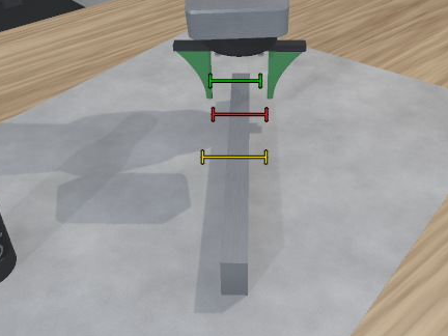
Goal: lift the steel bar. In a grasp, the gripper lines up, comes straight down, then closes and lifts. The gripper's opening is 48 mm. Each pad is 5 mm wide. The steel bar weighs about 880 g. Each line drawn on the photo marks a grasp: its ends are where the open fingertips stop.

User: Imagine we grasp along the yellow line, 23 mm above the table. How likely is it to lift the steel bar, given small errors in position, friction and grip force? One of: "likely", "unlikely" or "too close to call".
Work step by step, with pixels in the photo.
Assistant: Open fingertips: (202, 157) and (265, 157)
Way in: clear.
The fingers overlap it by 6 mm from their tips.
Width at the pads: 16 mm
Once gripped, the pads press on it head-on.
Weight: about 880 g
Center of mass: (238, 161), 5 mm horizontally from the middle of where it's gripped
The pads can hold that.
Answer: likely
